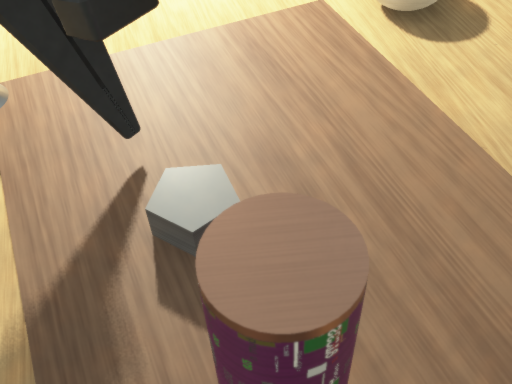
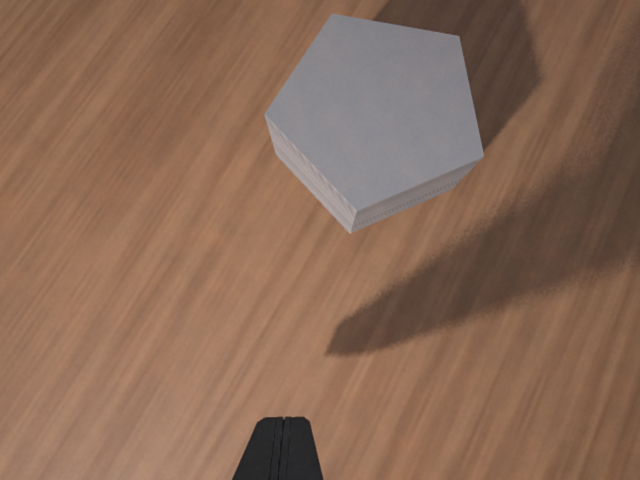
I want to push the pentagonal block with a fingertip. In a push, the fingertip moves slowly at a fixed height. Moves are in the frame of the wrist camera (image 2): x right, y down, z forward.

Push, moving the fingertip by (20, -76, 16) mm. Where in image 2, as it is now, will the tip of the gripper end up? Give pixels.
(359, 131)

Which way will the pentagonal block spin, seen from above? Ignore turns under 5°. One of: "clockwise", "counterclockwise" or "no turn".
no turn

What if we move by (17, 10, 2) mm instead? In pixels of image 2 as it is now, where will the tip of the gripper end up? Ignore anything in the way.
(355, 457)

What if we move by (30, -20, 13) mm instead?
(396, 327)
